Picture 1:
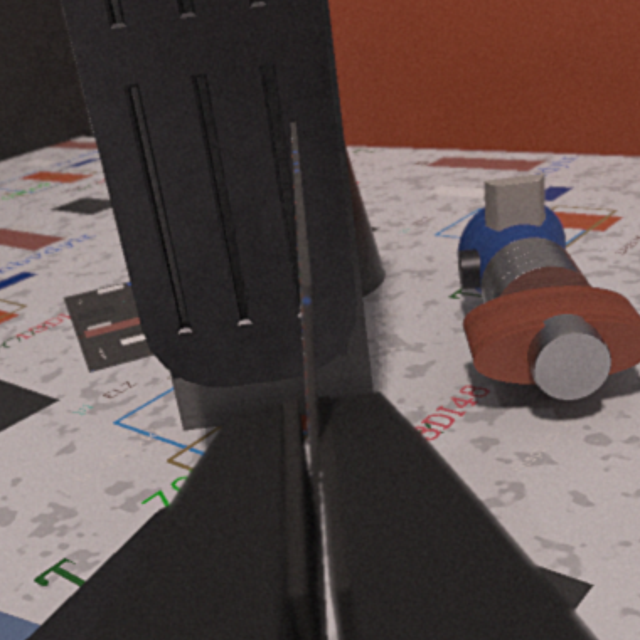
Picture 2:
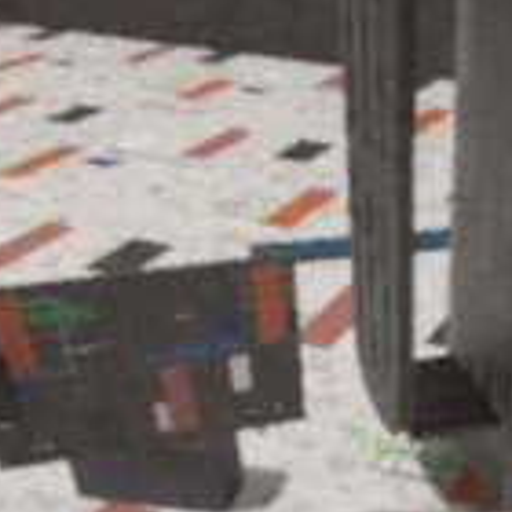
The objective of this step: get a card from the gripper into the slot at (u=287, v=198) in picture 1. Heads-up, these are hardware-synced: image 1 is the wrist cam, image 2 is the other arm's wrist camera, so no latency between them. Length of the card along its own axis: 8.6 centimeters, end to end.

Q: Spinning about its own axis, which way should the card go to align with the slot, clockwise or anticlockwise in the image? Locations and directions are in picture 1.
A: It should go anticlockwise.

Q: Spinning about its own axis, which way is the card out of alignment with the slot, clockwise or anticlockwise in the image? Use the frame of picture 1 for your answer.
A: It's out clockwise.

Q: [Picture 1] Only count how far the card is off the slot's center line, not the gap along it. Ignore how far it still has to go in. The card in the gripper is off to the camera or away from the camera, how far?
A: Away from the camera, 6.3 mm.

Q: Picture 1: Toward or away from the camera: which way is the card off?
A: Away from the camera

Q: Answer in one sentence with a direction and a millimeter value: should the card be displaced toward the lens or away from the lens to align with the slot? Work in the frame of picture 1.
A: It should be displaced 6.3 mm toward the lens.

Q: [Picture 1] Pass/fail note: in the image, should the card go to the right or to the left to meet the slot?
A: To the left

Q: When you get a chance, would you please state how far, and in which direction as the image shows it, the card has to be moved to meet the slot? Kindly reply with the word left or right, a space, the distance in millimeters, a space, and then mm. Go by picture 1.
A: left 2.1 mm

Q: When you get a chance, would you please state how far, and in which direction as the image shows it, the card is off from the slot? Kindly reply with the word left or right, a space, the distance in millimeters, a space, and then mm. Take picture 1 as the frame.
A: right 2.1 mm

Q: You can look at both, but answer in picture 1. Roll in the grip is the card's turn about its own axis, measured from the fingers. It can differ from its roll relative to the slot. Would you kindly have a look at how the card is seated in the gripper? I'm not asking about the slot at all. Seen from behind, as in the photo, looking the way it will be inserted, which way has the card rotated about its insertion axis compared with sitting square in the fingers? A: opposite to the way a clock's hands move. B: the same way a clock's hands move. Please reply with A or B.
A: B

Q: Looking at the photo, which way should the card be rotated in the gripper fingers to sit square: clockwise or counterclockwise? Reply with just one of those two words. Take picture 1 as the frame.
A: counterclockwise

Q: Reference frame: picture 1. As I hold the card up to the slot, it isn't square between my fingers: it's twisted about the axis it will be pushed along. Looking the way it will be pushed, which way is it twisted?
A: Clockwise
